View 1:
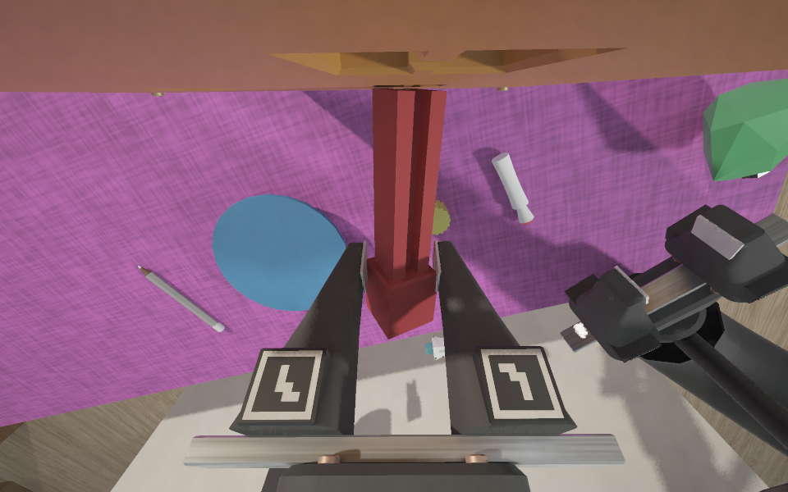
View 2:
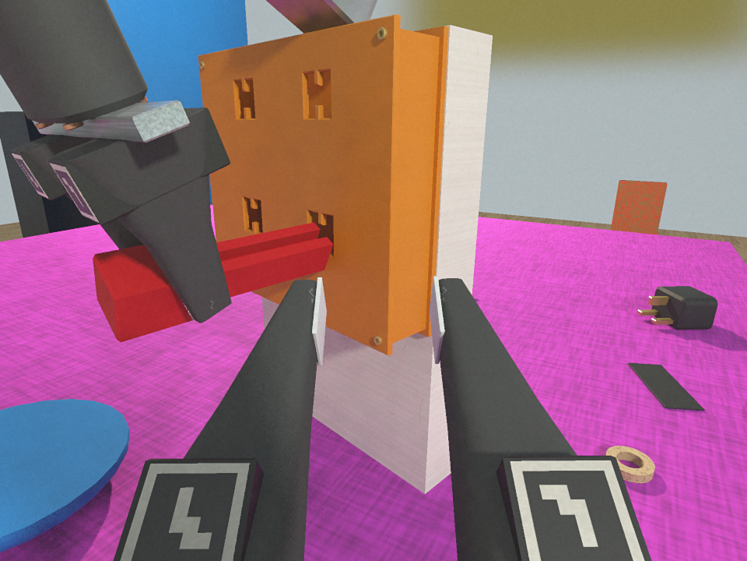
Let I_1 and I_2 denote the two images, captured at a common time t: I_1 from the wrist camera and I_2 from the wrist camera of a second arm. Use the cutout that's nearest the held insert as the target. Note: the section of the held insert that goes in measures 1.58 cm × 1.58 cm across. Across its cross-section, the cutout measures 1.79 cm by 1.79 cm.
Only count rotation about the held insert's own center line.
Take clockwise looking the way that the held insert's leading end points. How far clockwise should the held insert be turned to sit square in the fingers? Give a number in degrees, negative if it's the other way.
-29
